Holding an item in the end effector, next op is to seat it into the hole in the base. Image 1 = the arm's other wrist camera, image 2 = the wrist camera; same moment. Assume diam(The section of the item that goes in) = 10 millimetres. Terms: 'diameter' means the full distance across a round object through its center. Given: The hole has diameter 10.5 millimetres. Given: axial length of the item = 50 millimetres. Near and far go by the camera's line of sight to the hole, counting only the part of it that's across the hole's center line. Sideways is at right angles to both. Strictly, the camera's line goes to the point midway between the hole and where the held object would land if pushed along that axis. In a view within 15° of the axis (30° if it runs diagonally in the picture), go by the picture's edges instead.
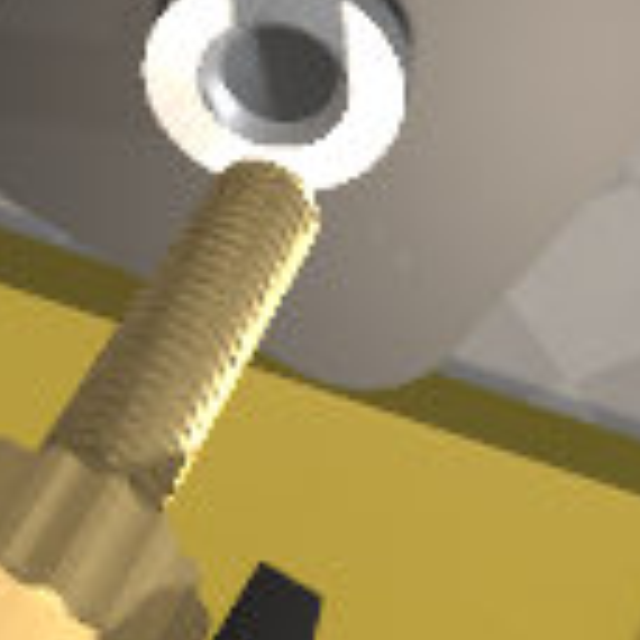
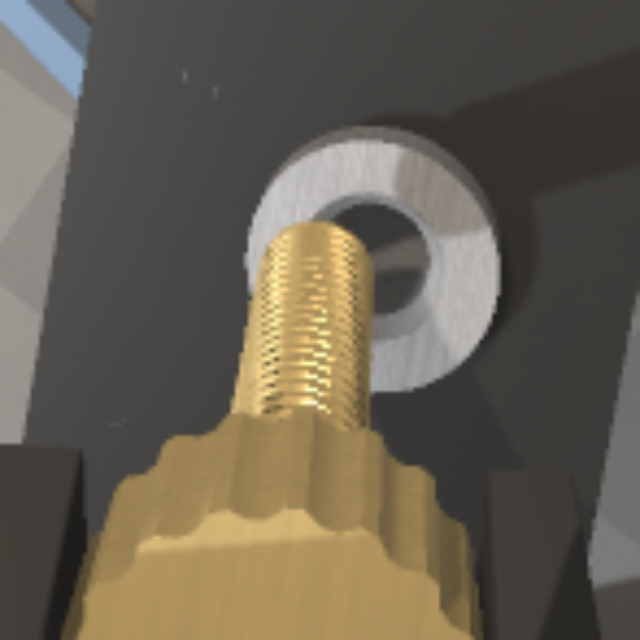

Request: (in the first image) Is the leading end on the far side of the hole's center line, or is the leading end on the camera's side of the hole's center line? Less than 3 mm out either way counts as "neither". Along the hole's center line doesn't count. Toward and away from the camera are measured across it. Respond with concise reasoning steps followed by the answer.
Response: The first image: leading end at x=265, y=205, hole at x=273, y=85
The second image: leading end at x=315, y=274, hole at x=371, y=267
Let g be the gap along the axis, d the offset away from the first image's camera, and s the offset to the right in the first image
s ≈ 3.2 mm
In the first image it looks 9.3 mm out along the axis: 0.64 g + 0.77 d - 0.01 s = 9.3
In the second image it looks 1.9 mm out along the axis: 0.44 g - 0.85 d + 0.3 s = 1.9
Solving: g = 9.8 mm, d = 4.0 mm
Answer: far side
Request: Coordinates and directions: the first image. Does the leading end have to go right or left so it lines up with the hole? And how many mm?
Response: 3.2 mm left
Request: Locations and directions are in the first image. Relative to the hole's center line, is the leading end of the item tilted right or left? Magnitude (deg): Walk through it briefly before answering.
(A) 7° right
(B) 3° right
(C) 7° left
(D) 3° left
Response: Leading end at x=265, y=205
30 mm back along its center line: x=110, y=464
If it were straight, that would be at x=152, y=489
The difference has a component of 48.6 px left
At about 14.2 px/mm, that's 48.6 / 14.2 = 3.4 mm
Its tail end leans asin(3.4 / 30) = 7° that way, so its leading end points right
Answer: A
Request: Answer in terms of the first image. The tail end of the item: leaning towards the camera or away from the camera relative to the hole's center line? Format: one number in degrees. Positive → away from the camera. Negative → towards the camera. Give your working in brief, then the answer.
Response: If it were straight, the item would be seen about 43° from end-on
It's seen about 42° from end-on
Its tail end leans 43 - 42 = 1° towards the camera, so its leading end points away from the camera
Answer: -1
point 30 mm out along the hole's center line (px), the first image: x=168, y=333
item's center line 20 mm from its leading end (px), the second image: x=301, y=407
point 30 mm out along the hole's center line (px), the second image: x=317, y=459
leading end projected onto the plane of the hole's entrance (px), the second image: x=333, y=224
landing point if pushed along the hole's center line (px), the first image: x=294, y=131
